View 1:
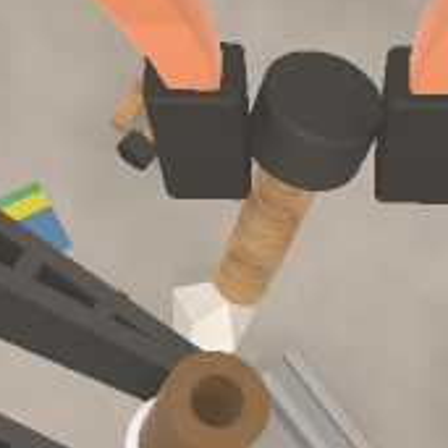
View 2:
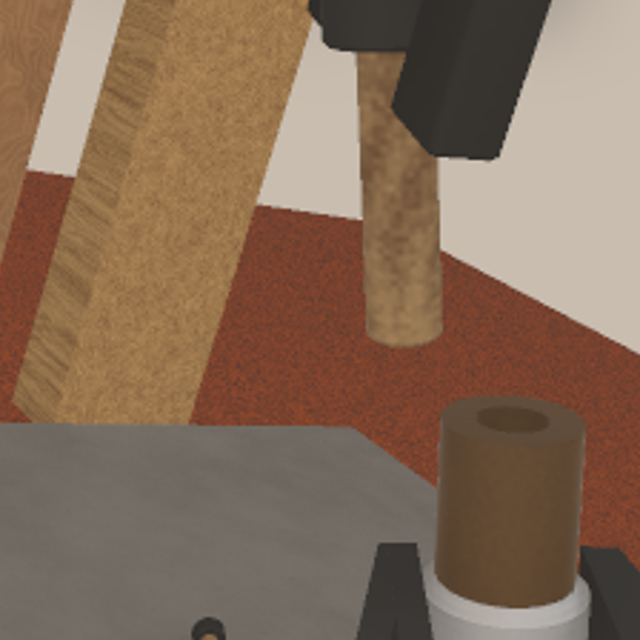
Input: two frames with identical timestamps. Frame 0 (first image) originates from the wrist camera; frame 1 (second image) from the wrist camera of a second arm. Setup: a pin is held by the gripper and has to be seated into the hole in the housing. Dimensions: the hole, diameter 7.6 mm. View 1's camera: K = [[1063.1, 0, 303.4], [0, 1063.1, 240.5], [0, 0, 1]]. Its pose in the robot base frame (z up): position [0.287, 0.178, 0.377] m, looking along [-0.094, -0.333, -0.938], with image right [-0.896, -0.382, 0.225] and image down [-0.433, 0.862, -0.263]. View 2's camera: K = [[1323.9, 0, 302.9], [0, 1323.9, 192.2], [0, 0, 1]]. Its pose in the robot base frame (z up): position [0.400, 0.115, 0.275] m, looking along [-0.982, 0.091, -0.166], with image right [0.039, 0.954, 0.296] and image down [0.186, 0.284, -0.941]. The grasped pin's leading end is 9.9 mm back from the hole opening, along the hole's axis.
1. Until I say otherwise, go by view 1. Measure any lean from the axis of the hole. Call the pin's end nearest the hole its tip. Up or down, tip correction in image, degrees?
Up 5°
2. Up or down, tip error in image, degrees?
Down 5°
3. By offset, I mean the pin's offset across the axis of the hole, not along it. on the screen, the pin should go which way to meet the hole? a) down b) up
a
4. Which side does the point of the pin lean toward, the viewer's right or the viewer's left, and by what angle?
The viewer's right, 2°
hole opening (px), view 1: (217, 401)
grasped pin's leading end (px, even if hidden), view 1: (240, 283)
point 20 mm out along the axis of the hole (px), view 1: (261, 337)
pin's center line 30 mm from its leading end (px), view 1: (308, 134)
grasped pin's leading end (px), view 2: (404, 335)
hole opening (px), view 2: (512, 419)
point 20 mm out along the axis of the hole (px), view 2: (522, 224)
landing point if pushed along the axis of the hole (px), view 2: (401, 433)
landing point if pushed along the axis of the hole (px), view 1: (220, 316)
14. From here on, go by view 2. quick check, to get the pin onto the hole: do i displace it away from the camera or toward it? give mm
away from the camera, 6.0 mm
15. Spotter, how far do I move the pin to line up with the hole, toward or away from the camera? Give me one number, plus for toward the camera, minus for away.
-6.0 mm
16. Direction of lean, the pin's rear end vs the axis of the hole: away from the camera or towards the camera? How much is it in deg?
towards, 4°
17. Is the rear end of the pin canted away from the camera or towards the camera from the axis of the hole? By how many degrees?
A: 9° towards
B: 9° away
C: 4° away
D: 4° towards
D
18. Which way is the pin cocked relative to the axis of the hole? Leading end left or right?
right
